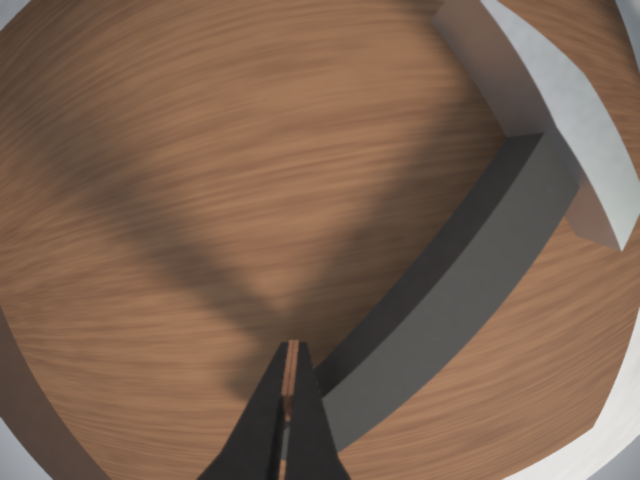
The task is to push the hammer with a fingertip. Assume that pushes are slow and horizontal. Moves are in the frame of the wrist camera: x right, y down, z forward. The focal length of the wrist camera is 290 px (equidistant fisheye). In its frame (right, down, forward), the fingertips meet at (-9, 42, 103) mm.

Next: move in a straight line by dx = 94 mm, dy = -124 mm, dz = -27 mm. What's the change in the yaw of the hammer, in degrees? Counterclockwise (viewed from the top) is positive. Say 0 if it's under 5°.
-40

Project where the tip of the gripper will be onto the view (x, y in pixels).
(529, 40)

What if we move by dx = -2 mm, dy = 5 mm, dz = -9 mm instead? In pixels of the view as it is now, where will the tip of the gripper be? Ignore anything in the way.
(288, 374)
